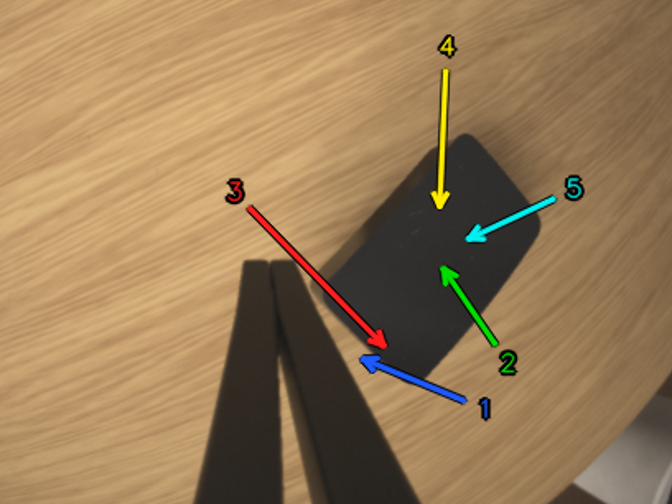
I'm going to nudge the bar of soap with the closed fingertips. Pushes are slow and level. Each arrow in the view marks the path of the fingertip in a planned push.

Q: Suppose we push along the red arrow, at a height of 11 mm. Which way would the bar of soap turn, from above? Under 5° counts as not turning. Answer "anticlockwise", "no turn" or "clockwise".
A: anticlockwise
